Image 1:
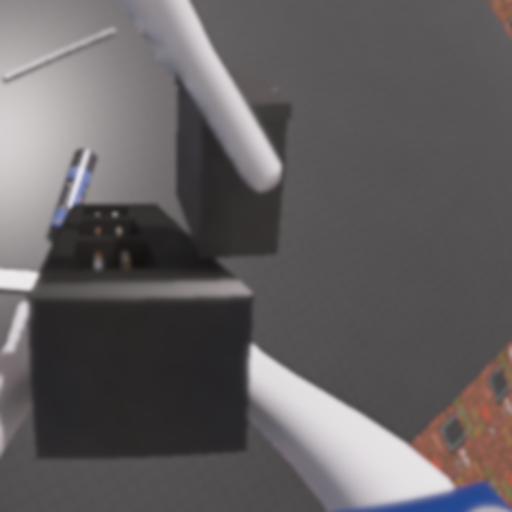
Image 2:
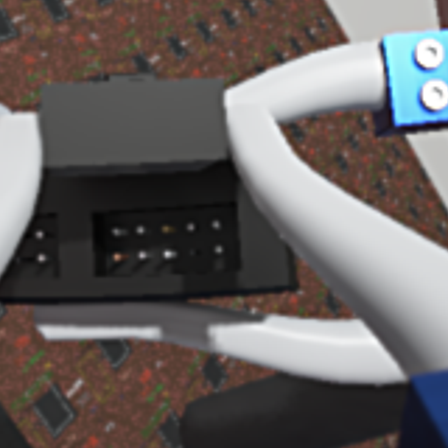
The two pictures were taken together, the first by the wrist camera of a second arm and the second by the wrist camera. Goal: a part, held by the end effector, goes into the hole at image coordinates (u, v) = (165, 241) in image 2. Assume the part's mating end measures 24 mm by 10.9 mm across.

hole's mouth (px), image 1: (113, 253)
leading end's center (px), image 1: (221, 222)
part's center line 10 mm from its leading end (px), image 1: (223, 160)
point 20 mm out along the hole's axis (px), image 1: (113, 112)
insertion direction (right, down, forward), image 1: [-0.01, 1.00, 0.07]
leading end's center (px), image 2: (123, 140)
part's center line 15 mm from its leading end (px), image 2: (131, 128)
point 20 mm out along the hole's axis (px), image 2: (139, 238)
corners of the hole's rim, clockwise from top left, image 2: (91, 211), (237, 201), (242, 269), (94, 277)
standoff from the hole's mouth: 4 mm
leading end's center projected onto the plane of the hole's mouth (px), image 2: (128, 143)
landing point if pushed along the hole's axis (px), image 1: (220, 246)

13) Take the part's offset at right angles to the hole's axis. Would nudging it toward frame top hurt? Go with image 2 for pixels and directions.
Yes

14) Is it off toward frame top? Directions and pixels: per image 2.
Yes

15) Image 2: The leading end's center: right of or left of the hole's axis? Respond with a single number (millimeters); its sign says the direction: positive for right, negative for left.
-6

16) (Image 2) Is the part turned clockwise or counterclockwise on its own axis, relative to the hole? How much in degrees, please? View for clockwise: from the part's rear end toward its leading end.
0°

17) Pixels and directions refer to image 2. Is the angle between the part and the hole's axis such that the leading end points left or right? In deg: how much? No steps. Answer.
left, 17°

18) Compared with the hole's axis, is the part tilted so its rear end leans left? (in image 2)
no
